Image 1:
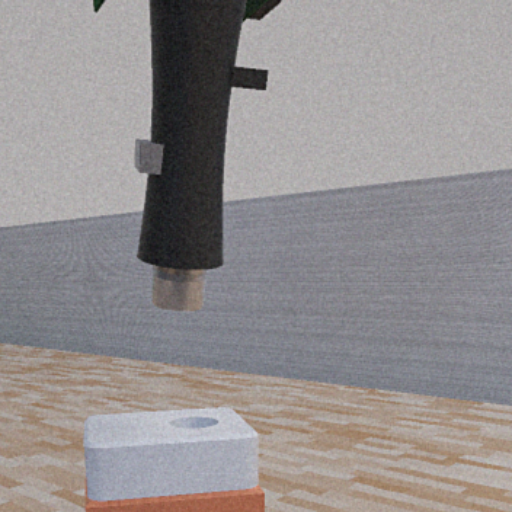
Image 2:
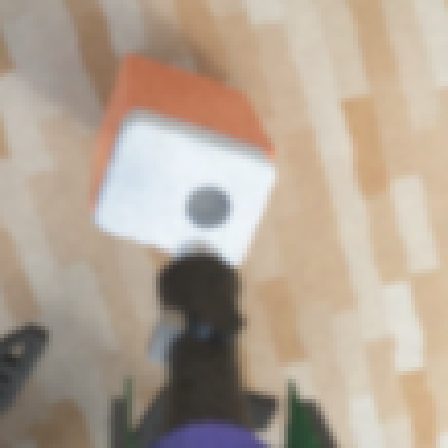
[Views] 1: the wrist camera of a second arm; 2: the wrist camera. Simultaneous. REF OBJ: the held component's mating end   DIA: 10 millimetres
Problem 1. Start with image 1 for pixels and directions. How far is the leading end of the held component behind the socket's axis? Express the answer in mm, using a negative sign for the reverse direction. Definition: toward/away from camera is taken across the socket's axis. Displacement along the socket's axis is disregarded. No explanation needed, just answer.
-4
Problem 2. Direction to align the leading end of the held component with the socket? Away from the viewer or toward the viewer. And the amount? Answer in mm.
4 mm away
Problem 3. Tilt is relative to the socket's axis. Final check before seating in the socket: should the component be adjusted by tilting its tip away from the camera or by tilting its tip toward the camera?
It should be adjusted by tilting its tip 14° toward the camera.
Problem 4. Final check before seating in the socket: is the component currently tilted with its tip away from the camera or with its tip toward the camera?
It is tilted with its tip 14° away from the camera.
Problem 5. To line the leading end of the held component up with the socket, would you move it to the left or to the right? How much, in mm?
3 mm right
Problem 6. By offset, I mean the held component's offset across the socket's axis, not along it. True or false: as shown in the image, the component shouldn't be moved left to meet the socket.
True
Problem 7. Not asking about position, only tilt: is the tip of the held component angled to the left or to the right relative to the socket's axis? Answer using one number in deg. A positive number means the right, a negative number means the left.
-6
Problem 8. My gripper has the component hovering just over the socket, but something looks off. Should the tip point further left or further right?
Further right.
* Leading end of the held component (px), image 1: (177, 304)
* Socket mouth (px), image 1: (194, 422)
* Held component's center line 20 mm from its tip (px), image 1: (184, 194)
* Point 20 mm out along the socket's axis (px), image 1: (191, 325)
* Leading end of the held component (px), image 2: (197, 258)
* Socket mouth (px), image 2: (208, 207)
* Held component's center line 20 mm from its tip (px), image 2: (201, 324)
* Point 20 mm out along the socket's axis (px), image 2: (216, 240)
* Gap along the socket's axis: 24 mm
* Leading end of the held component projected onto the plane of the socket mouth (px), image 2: (189, 217)
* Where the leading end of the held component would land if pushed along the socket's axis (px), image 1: (181, 427)
